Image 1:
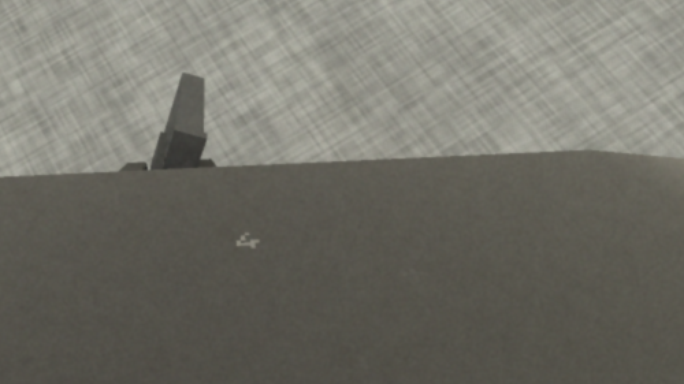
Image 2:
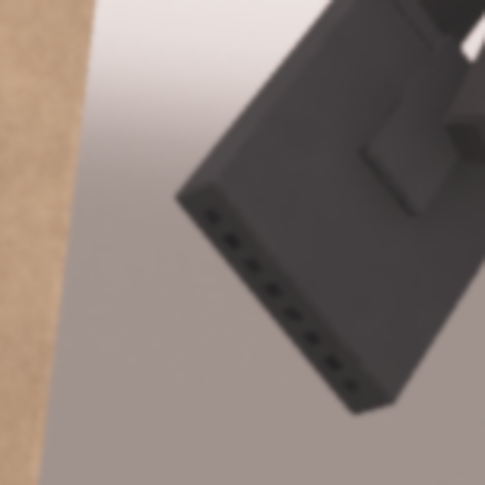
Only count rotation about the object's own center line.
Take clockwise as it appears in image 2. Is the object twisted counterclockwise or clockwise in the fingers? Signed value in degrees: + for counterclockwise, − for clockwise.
21
